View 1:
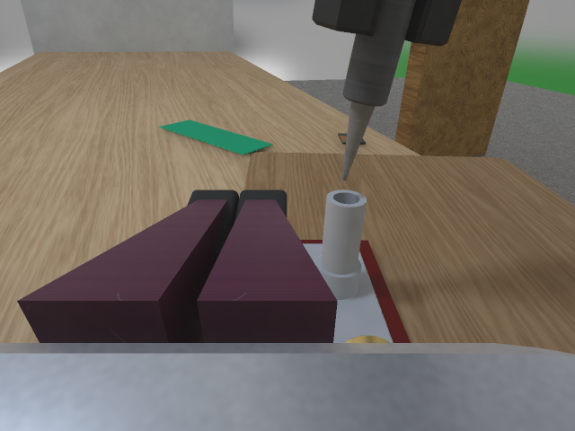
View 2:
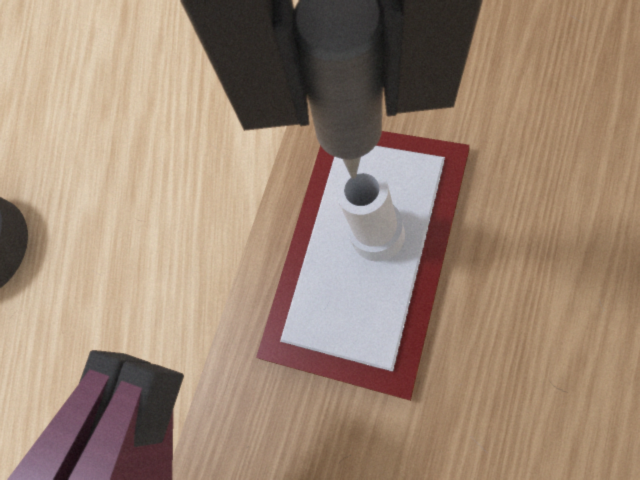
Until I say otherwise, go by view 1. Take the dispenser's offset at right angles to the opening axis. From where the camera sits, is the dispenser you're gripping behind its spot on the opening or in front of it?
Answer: Behind

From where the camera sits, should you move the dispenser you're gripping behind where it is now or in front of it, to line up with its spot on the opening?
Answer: In front

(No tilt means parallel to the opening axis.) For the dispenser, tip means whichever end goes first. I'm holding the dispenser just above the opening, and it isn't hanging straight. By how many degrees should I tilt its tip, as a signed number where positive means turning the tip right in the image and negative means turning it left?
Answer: 7°

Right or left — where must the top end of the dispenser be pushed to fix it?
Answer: It must be pushed to the left.

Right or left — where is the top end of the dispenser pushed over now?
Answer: It is pushed over to the right.

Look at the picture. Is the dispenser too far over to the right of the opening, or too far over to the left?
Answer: left

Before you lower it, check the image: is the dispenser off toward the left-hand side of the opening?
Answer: Yes
